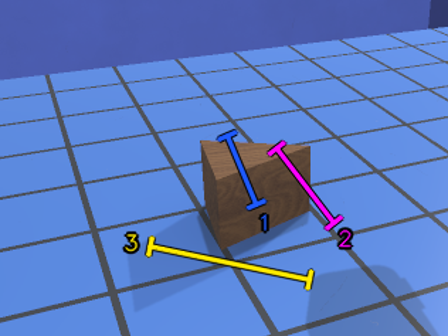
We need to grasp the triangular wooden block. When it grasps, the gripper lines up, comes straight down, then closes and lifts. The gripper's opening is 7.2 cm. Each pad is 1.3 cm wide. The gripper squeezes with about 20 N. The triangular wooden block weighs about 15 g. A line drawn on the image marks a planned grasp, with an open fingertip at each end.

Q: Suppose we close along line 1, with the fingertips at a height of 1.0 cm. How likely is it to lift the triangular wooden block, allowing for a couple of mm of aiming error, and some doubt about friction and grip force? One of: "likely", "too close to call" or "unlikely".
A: unlikely
